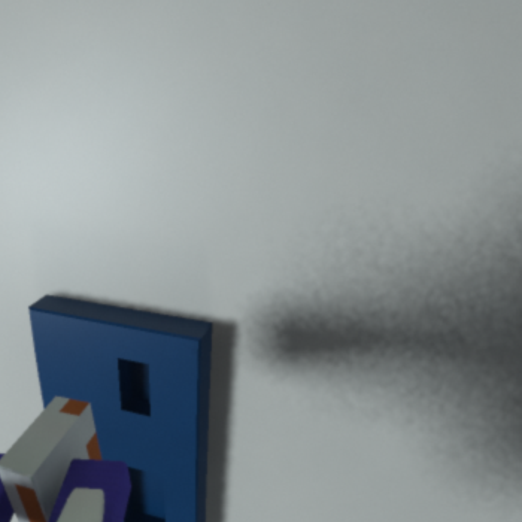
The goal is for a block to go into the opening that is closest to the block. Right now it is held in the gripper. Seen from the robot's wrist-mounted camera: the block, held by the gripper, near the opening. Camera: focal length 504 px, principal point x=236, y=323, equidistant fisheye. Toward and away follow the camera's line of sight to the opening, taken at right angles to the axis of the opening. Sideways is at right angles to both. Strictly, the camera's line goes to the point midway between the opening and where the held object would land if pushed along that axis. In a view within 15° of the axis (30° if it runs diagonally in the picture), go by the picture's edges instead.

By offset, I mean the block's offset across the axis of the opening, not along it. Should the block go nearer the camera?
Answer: No
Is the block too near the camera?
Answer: Yes
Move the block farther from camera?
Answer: Yes
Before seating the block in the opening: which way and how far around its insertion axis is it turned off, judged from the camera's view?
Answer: counterclockwise 3°
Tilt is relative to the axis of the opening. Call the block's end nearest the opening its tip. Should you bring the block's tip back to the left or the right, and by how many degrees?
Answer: The right, 2°
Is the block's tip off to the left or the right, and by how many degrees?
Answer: The left, 2°
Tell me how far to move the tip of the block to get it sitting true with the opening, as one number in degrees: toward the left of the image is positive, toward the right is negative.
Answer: -2°
